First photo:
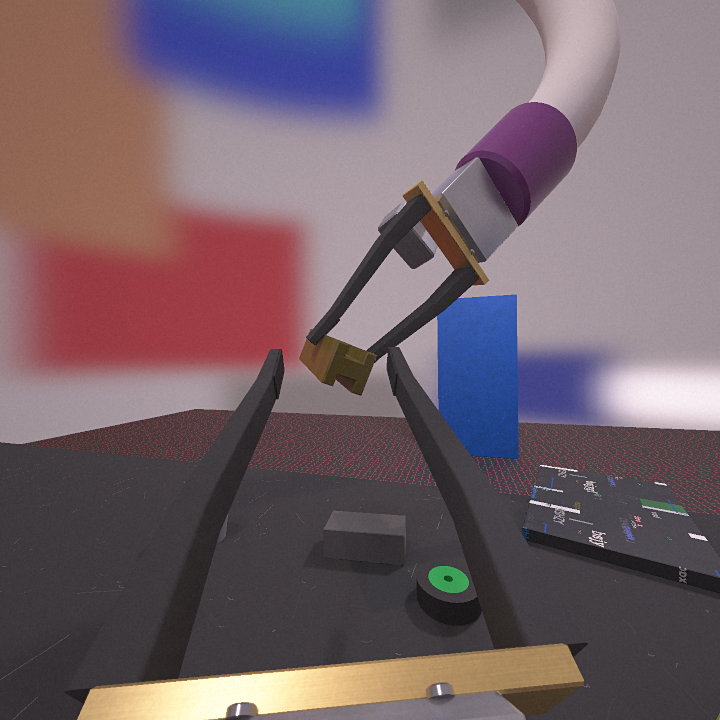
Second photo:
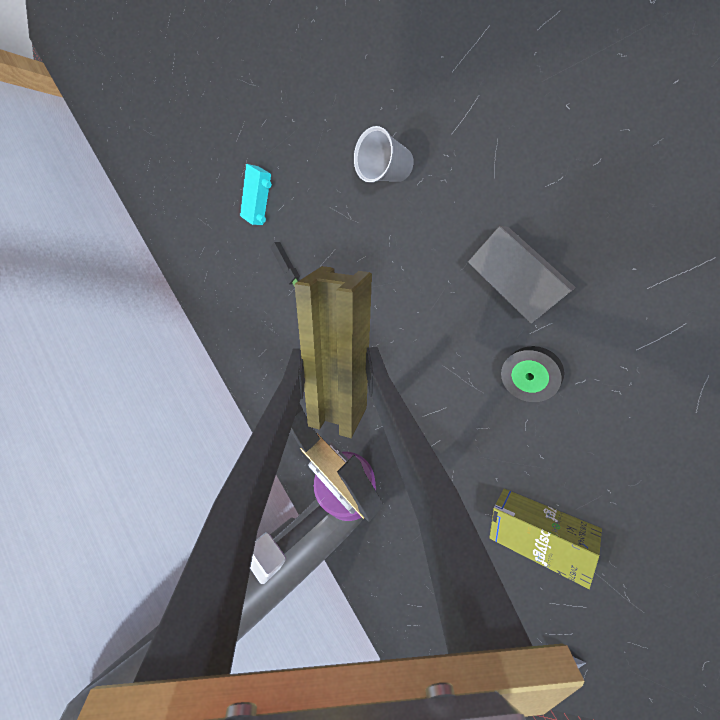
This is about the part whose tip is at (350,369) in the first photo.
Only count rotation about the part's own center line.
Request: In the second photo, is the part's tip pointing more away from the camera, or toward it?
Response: away
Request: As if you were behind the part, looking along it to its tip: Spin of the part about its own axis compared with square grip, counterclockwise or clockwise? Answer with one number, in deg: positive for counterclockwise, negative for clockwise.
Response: -24
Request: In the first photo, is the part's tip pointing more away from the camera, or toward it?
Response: toward
